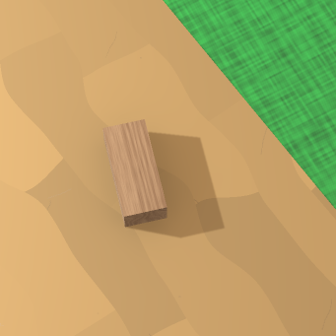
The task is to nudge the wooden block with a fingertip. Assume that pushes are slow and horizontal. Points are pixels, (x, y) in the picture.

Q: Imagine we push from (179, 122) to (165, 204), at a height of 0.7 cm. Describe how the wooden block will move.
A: It slides, and turns clockwise by about 15° (seen from above).
